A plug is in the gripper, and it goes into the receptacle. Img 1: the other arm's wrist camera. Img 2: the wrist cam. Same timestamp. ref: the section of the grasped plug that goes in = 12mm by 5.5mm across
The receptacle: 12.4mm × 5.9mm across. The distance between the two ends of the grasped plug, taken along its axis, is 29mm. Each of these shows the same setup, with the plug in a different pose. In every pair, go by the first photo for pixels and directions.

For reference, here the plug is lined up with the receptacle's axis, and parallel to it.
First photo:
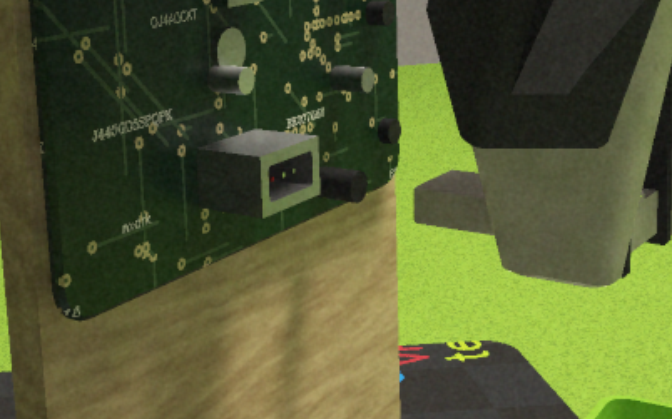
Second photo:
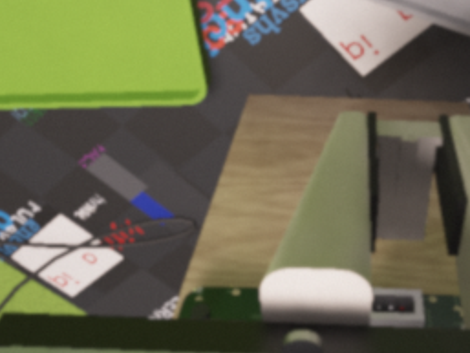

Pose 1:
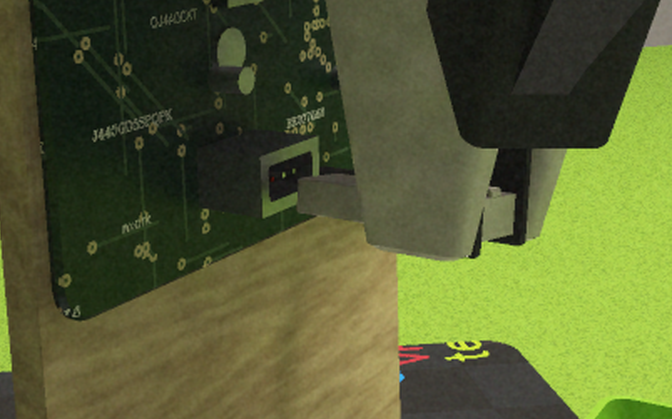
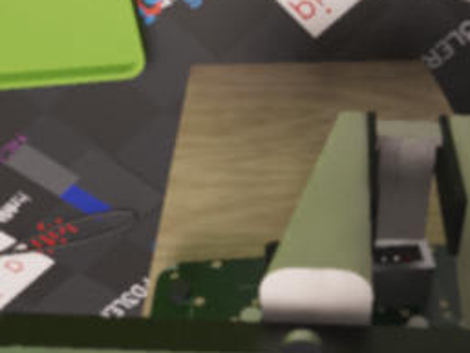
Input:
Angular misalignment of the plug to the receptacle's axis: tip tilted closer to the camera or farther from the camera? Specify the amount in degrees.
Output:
Closer, 1 deg

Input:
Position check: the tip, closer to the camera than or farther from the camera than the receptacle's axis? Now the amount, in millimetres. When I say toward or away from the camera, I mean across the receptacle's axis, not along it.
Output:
0 mm

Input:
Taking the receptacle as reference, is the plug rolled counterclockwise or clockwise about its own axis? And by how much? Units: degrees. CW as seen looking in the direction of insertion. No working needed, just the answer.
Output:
Clockwise, 9 deg
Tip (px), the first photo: (317, 192)
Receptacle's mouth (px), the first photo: (291, 176)

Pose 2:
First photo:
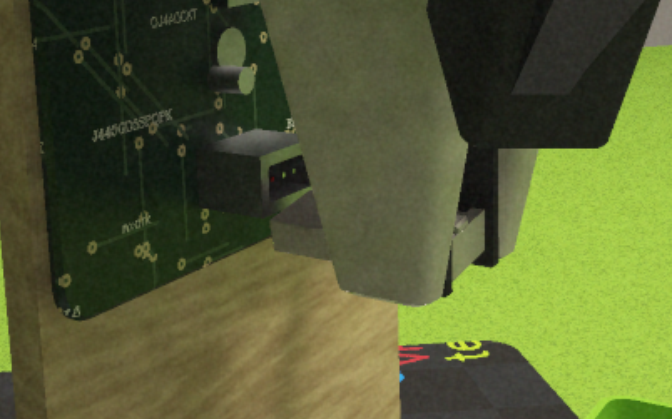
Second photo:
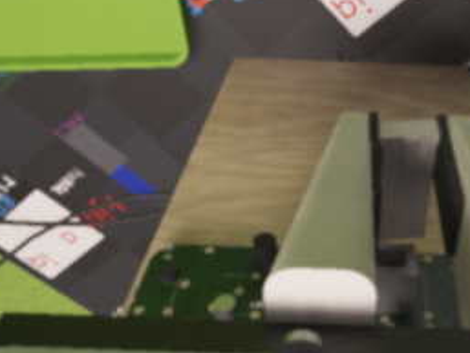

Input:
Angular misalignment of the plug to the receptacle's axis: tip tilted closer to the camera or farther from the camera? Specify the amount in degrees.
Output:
0 deg

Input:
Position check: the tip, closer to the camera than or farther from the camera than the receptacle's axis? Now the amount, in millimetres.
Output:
Closer, 2 mm

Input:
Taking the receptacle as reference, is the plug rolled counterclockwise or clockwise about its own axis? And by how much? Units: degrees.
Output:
Counterclockwise, 10 deg
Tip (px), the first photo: (291, 219)
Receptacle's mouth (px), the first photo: (291, 176)

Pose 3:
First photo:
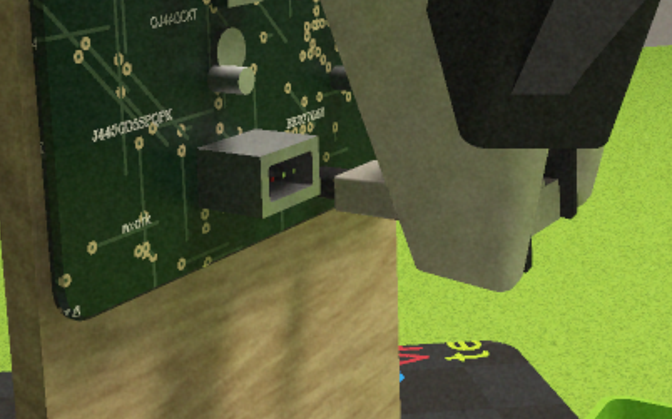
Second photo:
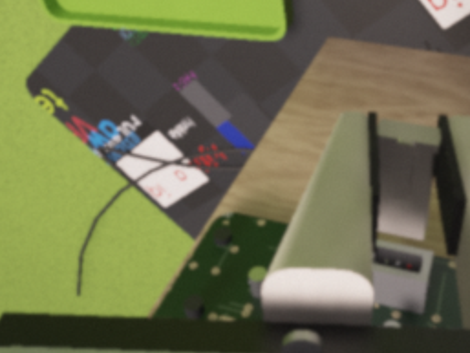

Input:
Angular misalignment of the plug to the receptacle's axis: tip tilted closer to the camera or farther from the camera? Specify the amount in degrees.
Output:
0 deg

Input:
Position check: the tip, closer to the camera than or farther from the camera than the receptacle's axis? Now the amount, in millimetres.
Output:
0 mm

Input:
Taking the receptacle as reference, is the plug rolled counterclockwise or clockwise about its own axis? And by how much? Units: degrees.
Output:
0 deg
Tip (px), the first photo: (353, 185)
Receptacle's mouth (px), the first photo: (291, 176)

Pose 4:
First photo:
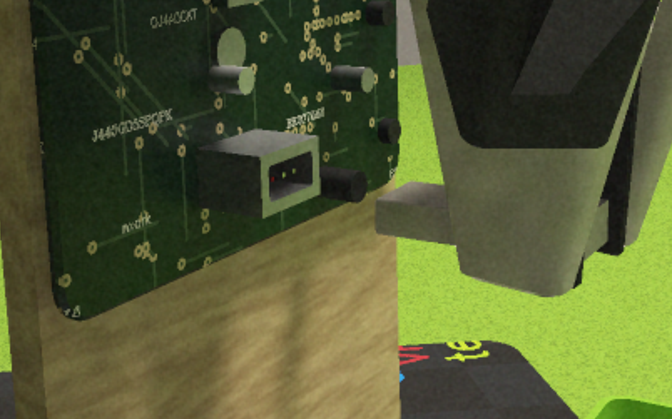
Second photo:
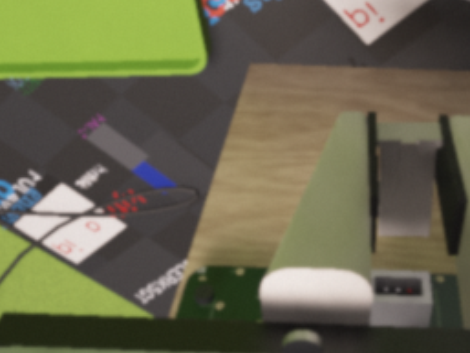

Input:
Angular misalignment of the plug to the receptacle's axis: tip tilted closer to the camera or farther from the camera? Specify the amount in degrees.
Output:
Closer, 3 deg

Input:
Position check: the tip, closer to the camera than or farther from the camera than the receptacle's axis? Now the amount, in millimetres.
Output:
Farther, 1 mm

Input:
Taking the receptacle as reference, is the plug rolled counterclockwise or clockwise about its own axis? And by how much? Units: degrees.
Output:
0 deg
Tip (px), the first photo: (392, 206)
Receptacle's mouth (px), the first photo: (291, 176)
